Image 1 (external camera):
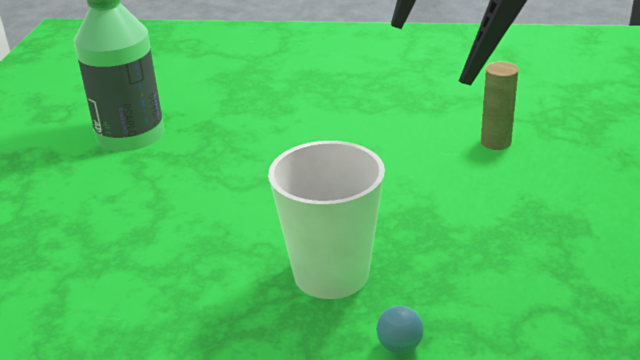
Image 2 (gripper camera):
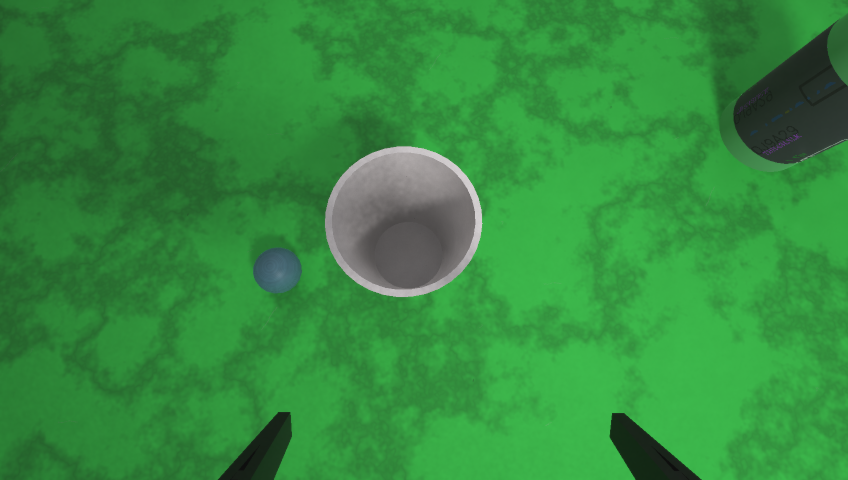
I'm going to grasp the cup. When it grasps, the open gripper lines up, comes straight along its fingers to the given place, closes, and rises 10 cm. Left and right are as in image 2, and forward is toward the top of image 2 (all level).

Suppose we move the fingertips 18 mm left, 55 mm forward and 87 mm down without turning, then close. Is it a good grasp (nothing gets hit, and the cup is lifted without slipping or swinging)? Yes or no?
No
